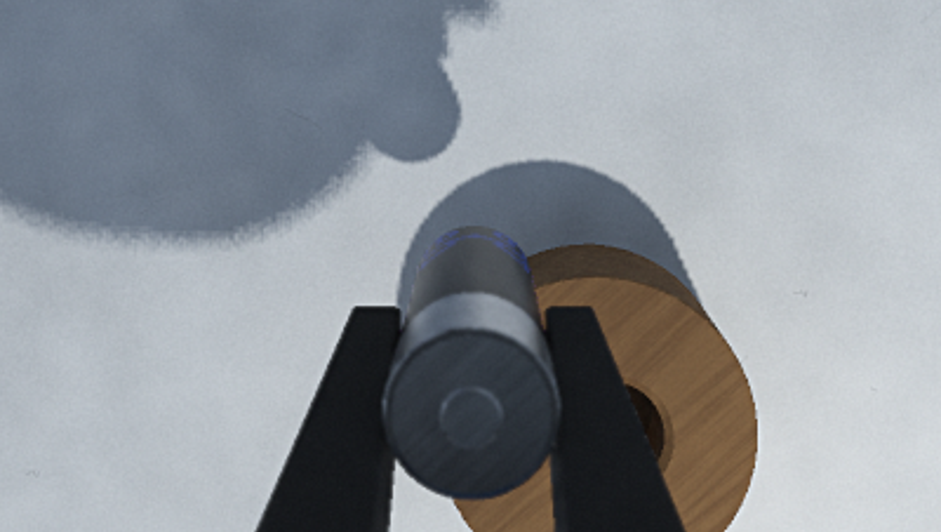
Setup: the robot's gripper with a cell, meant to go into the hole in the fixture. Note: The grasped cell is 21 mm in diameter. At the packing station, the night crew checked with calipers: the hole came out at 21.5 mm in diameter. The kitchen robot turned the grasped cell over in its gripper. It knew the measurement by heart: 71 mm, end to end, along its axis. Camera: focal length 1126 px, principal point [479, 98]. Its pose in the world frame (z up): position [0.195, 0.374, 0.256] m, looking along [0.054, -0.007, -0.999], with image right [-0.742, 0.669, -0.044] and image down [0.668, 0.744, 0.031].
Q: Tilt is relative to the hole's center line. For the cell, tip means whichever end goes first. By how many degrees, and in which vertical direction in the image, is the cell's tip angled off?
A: 2° up
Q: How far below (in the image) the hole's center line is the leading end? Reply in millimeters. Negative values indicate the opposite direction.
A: -33.2
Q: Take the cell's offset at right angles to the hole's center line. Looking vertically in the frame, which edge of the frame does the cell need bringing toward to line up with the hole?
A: The bottom edge
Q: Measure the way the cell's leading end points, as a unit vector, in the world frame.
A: [0.01, -0.05, -1.00]
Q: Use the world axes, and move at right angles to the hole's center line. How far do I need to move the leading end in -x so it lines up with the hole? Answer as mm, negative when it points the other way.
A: -3.2
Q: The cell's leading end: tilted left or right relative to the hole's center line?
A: Left
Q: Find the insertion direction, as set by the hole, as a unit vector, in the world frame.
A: [0.00, 0.00, -1.00]
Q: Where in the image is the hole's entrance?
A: [609, 438]
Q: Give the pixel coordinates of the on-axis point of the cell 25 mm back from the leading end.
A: [473, 318]
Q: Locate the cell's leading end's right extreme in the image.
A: [532, 283]
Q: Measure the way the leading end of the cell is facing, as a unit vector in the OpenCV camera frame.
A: [0.00, -0.06, 1.00]
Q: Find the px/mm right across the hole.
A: 5.2
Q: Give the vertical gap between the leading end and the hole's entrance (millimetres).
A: 16.0 mm
